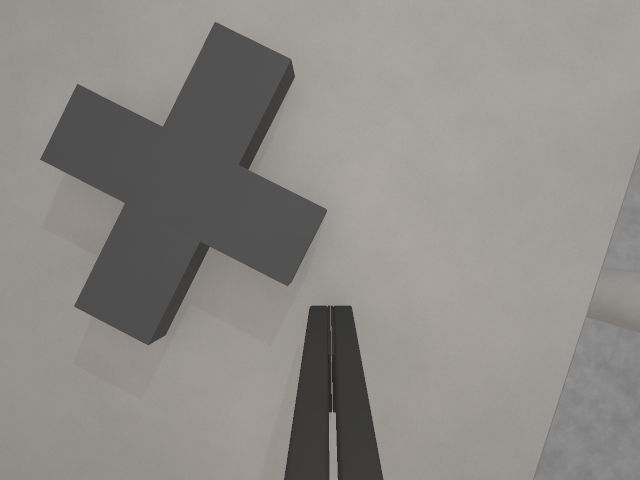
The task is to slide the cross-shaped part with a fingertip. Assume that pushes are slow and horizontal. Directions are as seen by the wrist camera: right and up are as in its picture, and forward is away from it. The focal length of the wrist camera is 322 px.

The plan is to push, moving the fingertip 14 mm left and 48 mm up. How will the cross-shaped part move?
It slides, and turns counterclockwise by about 25° (seen from above).
